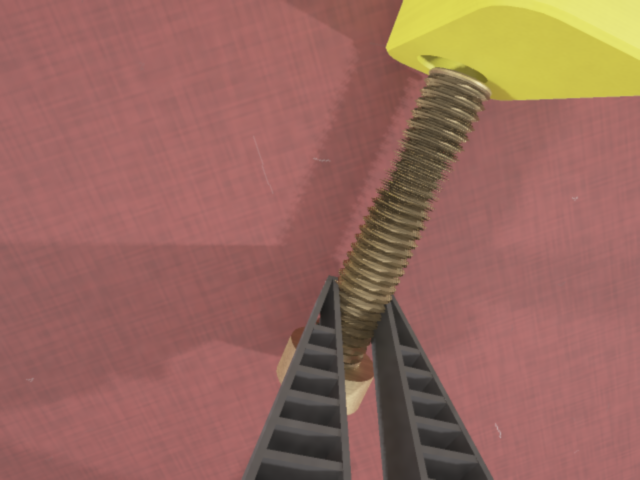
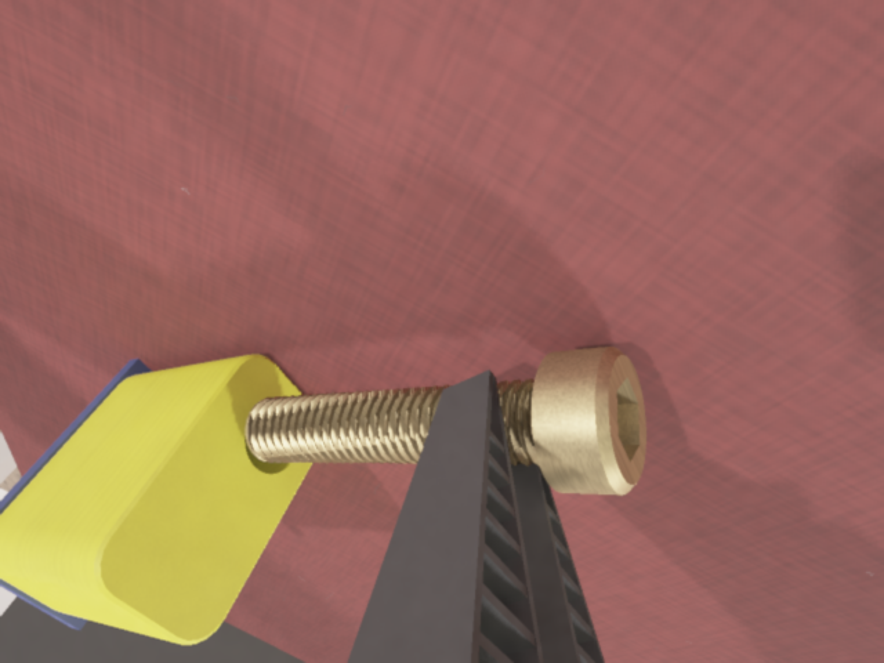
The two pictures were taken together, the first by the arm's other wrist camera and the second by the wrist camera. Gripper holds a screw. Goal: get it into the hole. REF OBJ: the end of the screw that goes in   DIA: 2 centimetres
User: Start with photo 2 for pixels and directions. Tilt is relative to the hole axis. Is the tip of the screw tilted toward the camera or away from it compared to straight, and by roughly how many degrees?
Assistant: Toward the camera, 2.1°
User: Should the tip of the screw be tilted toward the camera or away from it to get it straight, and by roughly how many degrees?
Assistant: Away from the camera, 2.1°
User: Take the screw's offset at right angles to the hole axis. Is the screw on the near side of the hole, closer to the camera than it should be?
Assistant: Yes
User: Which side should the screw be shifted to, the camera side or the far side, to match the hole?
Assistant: The far side, 3 mm.
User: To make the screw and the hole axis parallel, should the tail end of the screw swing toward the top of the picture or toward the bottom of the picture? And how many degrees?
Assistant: up, 1.5 degrees
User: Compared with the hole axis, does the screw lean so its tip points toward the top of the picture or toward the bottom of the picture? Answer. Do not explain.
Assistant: up
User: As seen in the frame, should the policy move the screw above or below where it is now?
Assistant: Below
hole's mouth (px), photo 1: (451, 69)
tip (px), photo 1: (460, 80)
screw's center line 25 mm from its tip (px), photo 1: (423, 160)
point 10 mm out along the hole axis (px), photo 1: (437, 103)
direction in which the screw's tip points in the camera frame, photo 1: [0.39, -0.90, -0.22]
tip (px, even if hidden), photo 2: (269, 429)
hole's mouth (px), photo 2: (273, 439)
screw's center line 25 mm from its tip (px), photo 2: (330, 427)
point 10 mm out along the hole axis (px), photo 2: (295, 438)
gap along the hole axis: 2 mm
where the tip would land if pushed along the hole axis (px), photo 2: (266, 429)
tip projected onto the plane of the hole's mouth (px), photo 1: (462, 75)
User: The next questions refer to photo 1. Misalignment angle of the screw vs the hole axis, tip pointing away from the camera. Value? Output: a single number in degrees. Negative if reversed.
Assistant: +0.7
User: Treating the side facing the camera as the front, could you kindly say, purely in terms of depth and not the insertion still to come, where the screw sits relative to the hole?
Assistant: Behind it
